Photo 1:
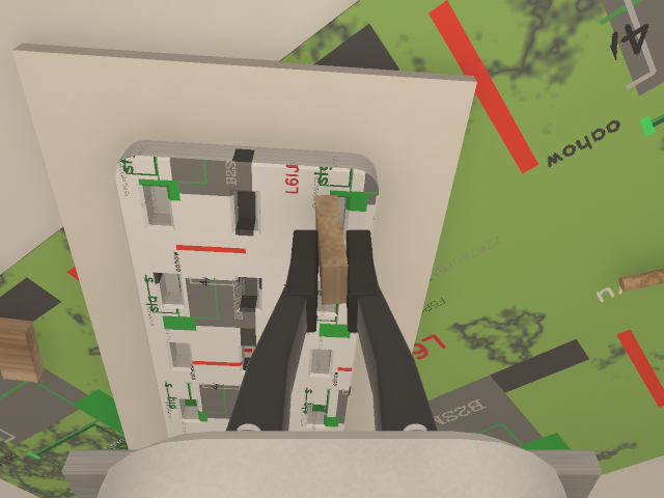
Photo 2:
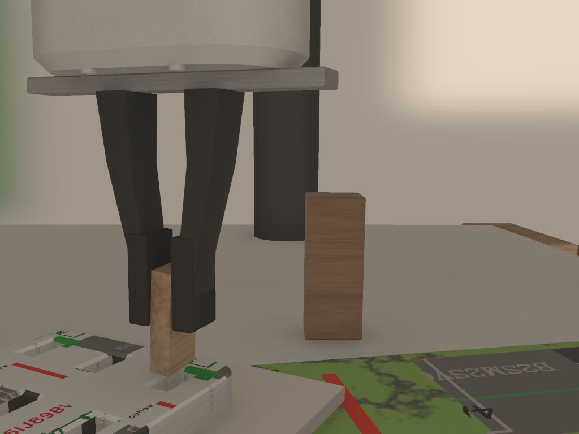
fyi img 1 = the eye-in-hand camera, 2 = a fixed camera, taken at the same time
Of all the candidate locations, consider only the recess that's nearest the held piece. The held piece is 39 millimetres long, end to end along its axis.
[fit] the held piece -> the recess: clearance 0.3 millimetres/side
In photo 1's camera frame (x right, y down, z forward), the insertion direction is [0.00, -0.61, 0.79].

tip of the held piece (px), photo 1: [326, 213]
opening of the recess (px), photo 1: [333, 218]
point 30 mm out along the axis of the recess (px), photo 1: [333, 267]
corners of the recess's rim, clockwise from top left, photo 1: [323, 198], [346, 199], [343, 237], [320, 236]
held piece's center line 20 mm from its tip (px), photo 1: [330, 248]
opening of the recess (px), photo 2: [173, 378]
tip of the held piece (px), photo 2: [172, 365]
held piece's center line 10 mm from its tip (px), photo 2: [173, 340]
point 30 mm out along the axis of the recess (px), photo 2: [171, 298]
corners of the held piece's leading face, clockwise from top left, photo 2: [149, 371], [176, 353], [194, 358], [168, 377]
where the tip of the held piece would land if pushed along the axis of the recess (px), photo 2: [172, 372]
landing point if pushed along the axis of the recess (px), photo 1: [326, 209]
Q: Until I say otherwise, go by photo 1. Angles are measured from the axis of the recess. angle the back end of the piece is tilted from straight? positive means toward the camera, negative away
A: -3.1°
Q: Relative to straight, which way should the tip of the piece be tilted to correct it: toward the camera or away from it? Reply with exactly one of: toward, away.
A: away
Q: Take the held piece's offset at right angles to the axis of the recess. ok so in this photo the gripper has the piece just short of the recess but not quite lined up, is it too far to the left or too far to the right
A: too far to the left
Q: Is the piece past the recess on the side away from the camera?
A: No
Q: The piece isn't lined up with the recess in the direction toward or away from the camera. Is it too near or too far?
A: Too near
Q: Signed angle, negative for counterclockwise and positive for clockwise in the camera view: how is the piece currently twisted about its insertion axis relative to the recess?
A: -4.0°
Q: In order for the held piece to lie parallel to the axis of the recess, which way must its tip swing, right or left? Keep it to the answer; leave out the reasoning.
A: right
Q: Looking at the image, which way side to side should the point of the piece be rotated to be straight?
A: Right
